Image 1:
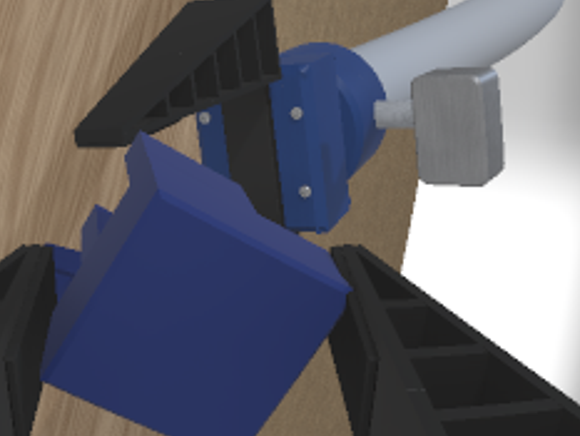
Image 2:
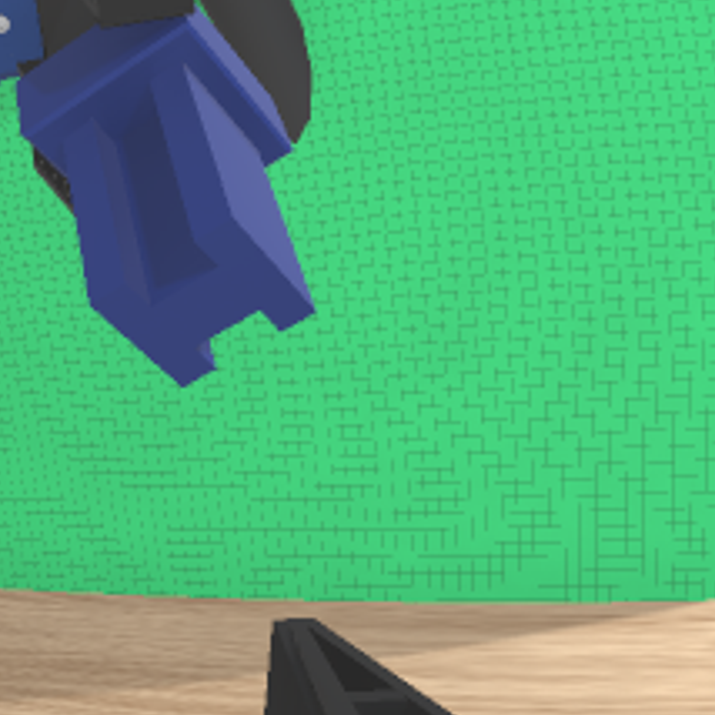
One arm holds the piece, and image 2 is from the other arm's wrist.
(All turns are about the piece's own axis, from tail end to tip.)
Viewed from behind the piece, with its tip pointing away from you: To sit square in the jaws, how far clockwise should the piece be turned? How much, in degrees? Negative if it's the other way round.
-31
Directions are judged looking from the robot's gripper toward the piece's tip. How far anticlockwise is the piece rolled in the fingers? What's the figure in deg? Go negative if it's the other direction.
-31
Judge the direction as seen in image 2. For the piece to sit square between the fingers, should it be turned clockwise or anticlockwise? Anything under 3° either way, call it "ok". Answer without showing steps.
clockwise
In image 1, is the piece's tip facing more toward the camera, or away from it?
away
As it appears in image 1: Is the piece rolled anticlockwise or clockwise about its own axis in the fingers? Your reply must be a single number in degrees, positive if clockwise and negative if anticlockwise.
31
